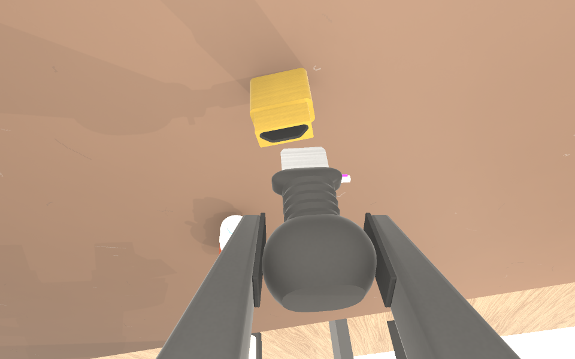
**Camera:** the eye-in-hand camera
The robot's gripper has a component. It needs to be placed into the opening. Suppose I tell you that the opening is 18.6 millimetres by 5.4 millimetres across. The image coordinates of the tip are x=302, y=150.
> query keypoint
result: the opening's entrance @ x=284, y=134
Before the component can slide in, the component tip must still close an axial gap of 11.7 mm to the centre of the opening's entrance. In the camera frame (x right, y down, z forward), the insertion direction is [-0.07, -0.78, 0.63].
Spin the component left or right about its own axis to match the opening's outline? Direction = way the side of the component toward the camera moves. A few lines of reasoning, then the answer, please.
Across its tip, its midline runs from x=283, y=151 to x=320, y=149
Matched to the opening, that would run from x=284, y=154 to x=320, y=147
So it's rolled about 10° right
Answer: left
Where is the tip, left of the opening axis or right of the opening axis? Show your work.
Tip at x=302, y=150, opening at x=284, y=134
Gap along the axis ≈ 11.7 mm
Pushed straight in, it lands at x=299, y=129
Its miss has a component of 15.2 px right
Scale that way ≈ 2.49 px/mm
Offset = 15.2 / 2.49 = 6.1 mm
Answer: right
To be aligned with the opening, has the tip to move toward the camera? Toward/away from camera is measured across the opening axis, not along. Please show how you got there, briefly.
Tip at x=302, y=150, opening at x=284, y=134
Gap along the axis ≈ 11.7 mm
Pushed straight in, it lands at x=299, y=129
Its miss has a component of 3.1 px toward the camera
Scale that way ≈ 1.85 px/mm
Offset = 3.1 / 1.85 = 1.7 mm
Answer: no
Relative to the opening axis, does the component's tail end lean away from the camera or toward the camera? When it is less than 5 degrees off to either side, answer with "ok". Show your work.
Tip at x=302, y=150
50 mm back along its center line: x=320, y=278
If it were straight, that would be at x=320, y=279
The difference has a component of 1.6 px toward the camera
At about 1.37 px/mm, that's 1.6 / 1.37 = 1.2 mm
Its tail end leans asin(1.2 / 50) = 1° that way, so its tip points away from the camera
Answer: ok
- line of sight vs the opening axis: 43 degrees
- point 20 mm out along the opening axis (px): x=288, y=172
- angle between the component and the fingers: 22 degrees
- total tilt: 1 degree
